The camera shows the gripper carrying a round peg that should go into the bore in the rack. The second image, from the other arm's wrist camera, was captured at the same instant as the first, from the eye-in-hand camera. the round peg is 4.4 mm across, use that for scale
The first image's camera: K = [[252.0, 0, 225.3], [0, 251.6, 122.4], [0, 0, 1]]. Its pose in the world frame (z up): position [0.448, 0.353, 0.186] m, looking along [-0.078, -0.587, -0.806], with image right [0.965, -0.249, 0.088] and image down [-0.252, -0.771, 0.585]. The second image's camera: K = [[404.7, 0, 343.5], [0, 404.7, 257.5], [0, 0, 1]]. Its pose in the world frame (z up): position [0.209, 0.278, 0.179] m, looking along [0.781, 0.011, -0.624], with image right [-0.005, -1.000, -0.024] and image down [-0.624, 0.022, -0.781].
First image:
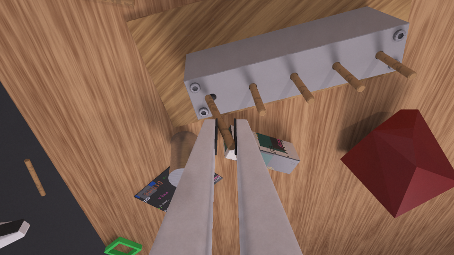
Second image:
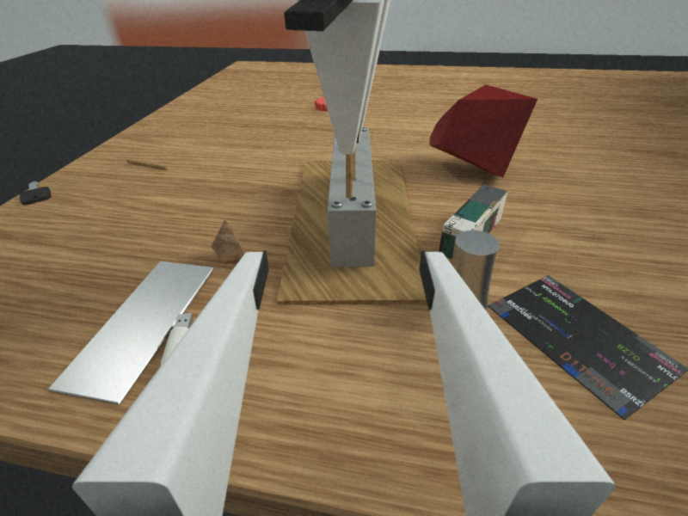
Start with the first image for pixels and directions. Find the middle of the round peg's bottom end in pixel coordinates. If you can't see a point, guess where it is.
(207, 97)
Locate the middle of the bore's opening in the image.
(212, 97)
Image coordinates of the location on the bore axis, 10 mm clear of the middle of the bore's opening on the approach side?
(213, 105)
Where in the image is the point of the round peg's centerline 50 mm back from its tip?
(232, 146)
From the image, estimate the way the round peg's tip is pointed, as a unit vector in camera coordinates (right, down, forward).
[-0.28, -0.54, 0.80]
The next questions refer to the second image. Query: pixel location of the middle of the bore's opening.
(352, 198)
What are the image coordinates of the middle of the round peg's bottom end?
(349, 197)
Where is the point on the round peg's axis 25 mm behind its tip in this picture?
(349, 157)
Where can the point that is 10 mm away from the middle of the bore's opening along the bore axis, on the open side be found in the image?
(352, 184)
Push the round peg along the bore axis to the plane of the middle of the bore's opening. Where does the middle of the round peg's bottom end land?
(349, 200)
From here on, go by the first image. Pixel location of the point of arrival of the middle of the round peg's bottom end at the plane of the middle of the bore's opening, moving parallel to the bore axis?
(207, 95)
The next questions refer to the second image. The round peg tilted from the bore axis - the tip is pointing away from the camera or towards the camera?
Towards
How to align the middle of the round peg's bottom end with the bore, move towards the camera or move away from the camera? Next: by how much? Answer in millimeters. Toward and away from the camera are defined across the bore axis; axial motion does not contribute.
Away, 2.5 mm
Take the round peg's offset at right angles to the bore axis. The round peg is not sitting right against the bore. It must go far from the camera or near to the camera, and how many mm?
Far from the camera, by 2.5 mm.
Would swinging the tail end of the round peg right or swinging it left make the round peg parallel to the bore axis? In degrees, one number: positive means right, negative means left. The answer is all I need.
-0.9
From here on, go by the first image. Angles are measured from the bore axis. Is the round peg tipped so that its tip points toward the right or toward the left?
Its tip points toward the left.
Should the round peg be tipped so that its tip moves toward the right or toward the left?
Its tip should move toward the right.
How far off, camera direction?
1.4 mm too close to the camera.
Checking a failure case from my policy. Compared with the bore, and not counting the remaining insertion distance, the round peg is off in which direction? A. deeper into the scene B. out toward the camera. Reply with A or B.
B
